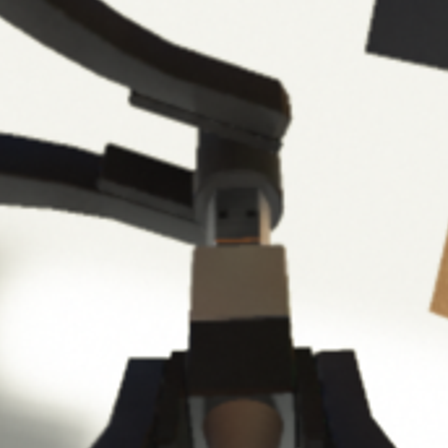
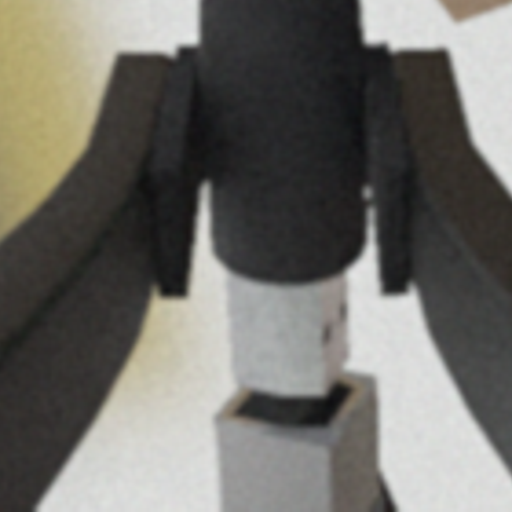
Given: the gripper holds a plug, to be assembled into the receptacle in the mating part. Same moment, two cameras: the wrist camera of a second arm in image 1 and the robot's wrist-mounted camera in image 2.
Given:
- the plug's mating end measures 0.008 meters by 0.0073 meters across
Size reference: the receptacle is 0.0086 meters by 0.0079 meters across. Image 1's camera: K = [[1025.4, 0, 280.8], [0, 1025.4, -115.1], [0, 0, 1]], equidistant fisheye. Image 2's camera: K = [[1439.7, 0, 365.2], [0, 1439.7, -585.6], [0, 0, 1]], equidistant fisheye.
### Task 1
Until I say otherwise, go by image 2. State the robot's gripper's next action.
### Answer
It's lined up and straight, so push it straight in.
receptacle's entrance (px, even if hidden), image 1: [240, 280]
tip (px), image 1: [239, 264]
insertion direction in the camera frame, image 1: [0.04, 0.28, -0.96]
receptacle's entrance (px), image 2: [297, 398]
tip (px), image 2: [295, 369]
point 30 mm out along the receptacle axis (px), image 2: [283, 82]
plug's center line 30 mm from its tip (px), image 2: [281, 44]
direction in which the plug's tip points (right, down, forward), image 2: [0.02, 1.00, -0.04]
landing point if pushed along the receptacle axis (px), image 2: [296, 399]
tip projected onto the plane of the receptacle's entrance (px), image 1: [239, 280]
